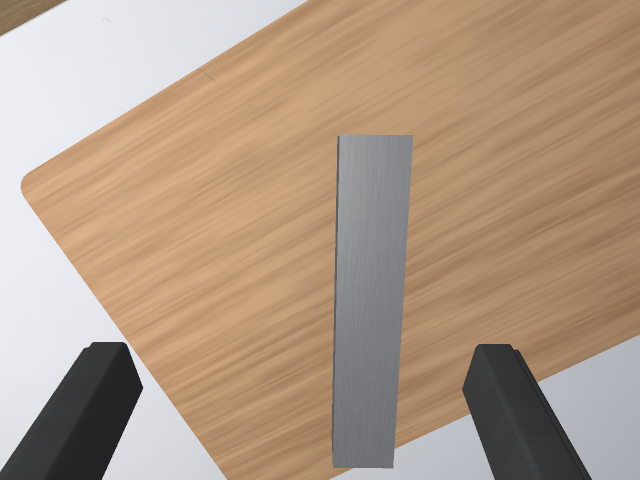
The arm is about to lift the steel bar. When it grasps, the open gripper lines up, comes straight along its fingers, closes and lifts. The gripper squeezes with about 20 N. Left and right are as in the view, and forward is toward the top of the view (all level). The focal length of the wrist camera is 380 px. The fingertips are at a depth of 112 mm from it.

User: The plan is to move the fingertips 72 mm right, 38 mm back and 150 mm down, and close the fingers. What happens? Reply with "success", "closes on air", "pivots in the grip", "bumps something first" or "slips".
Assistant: bumps something first
